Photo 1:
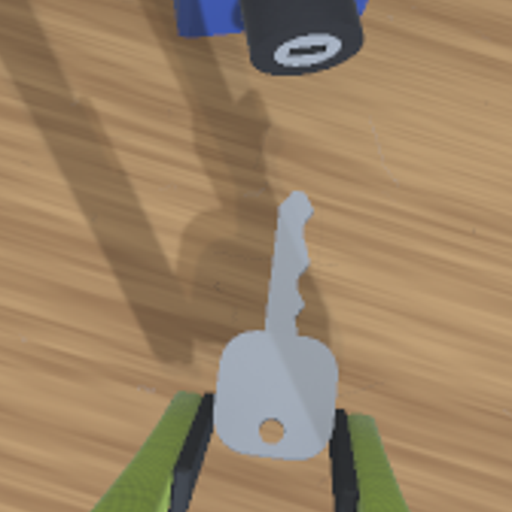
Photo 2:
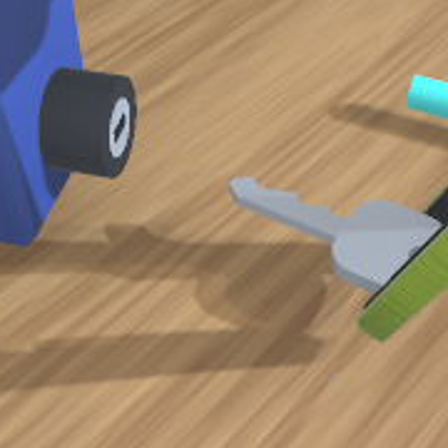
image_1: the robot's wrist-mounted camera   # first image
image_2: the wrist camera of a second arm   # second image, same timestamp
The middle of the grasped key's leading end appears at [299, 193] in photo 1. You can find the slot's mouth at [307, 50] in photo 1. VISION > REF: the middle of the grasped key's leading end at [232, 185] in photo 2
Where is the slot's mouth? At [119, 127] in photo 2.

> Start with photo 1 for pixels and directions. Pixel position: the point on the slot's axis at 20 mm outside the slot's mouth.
[329, 152]
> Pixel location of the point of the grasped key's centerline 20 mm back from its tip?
[286, 306]
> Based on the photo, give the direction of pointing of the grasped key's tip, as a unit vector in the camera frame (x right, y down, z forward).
[0.12, -0.91, 0.40]
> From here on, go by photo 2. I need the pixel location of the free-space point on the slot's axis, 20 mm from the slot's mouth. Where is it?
[214, 142]
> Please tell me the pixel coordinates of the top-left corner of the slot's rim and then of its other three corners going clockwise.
[124, 110], [126, 124], [115, 145], [113, 131]
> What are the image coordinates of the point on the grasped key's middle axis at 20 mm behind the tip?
[321, 221]
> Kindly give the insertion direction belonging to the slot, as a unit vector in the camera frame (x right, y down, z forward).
[-0.97, -0.17, 0.15]
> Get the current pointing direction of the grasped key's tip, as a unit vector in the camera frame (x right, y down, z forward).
[-0.87, -0.38, 0.32]
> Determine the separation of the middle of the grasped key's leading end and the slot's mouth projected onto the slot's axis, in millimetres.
25
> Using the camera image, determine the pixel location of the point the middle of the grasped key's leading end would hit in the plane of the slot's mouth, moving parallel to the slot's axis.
[113, 166]
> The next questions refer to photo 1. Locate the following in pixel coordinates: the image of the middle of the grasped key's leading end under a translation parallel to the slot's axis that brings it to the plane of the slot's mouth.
[273, 67]
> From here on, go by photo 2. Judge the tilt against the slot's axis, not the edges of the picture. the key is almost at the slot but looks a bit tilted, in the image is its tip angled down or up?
its tip is angled up.
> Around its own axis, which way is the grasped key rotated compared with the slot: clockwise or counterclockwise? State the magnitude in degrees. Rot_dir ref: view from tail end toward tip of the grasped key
Can't tell exactly from this view: somewhere between 15.0° clockwise and 16.0° counterclockwise. I'd look again from closer, or from another side.
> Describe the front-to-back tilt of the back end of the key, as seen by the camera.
Leaning toward the camera
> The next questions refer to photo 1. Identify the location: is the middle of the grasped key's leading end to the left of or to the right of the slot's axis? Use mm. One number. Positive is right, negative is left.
-7
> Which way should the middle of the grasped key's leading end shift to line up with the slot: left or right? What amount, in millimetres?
7 mm right
